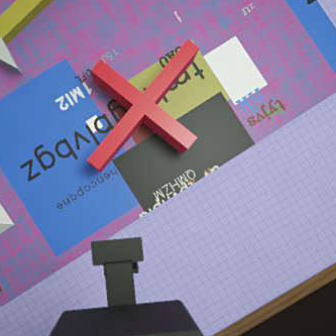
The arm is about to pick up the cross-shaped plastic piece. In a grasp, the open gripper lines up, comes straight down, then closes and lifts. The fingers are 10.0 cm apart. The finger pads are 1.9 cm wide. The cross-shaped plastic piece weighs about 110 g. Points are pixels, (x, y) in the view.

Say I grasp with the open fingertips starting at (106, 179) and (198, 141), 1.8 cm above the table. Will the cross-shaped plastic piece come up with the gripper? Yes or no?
No
